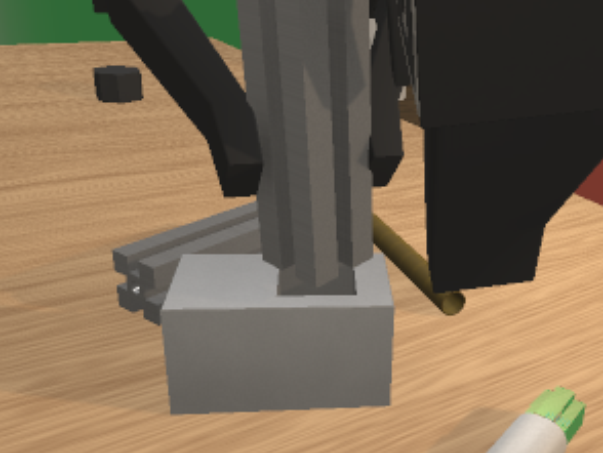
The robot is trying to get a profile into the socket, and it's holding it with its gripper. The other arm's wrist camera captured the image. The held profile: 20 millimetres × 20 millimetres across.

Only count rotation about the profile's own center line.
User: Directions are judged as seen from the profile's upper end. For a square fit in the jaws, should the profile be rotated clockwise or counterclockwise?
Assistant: Clockwise
